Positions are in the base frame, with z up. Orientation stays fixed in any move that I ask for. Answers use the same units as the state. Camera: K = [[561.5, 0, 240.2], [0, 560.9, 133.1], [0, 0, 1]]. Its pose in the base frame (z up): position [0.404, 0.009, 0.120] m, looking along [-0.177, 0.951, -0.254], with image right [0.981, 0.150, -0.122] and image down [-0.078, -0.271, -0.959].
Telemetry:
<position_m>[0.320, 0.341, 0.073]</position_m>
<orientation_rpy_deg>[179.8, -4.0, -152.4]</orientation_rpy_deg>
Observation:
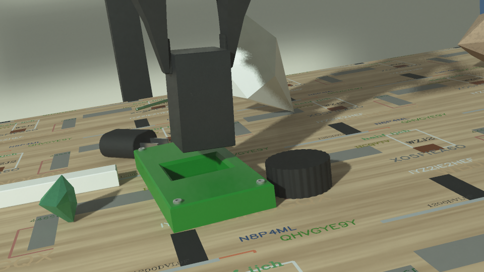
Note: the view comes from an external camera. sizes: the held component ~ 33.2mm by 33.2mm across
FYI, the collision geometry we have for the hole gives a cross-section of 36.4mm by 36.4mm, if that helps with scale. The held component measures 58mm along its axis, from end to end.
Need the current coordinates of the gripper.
[0.320, 0.341, 0.073]
